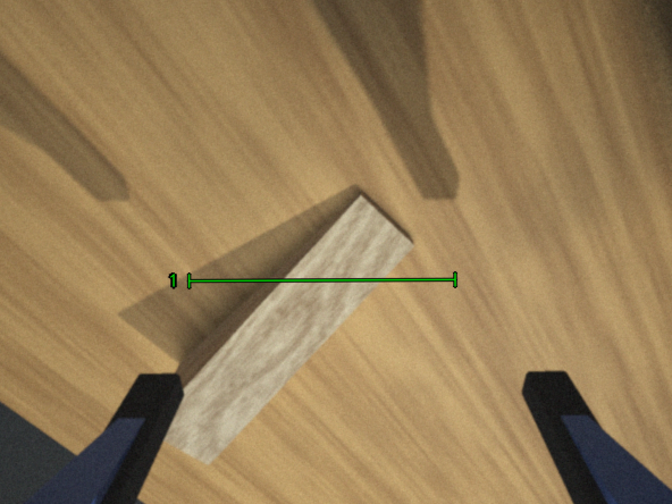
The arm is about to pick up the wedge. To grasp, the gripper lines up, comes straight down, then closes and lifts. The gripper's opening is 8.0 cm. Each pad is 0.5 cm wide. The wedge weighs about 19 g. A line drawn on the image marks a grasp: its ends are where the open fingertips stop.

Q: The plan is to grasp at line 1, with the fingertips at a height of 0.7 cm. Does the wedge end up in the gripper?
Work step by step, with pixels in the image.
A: Open fingertips: (189, 280) and (455, 279)
Way in: clear.
The fingers overlap it by 0.7 cm from their tips.
They meet a corner or a slope.
That's too steep for friction to hold.
Answer: No.
